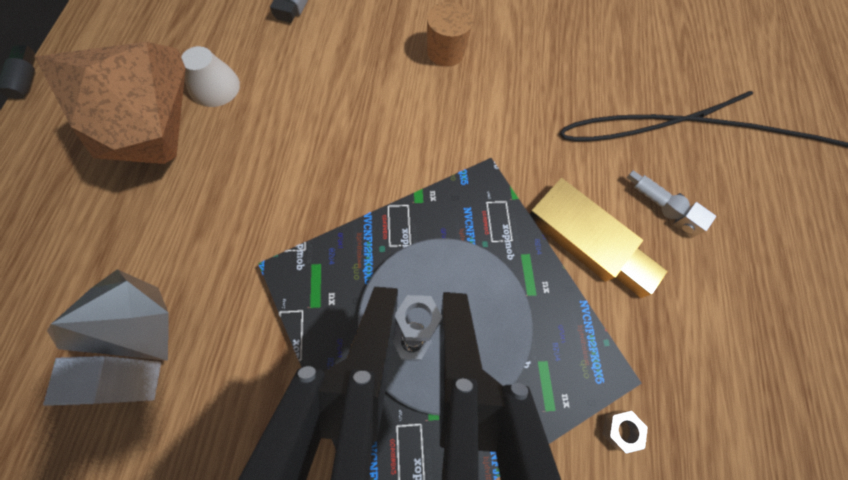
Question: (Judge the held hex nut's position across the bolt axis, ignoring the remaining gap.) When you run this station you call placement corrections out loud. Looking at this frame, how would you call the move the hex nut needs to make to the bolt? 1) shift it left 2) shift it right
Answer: 1
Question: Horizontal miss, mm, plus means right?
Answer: 2 mm
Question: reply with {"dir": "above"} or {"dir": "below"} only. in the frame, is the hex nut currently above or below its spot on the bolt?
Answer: {"dir": "above"}
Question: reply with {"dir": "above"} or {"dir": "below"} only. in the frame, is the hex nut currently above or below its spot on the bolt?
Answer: {"dir": "above"}
